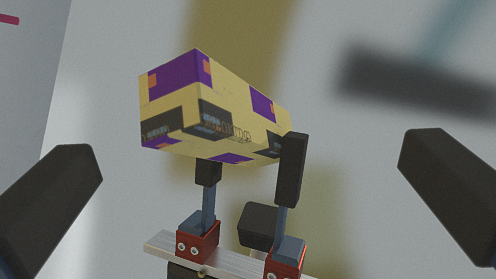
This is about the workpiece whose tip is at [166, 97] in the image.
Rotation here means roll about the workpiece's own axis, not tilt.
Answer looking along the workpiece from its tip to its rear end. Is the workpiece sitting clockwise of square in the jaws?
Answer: no
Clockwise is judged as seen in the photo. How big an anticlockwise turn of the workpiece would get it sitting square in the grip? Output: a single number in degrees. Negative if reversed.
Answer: -23
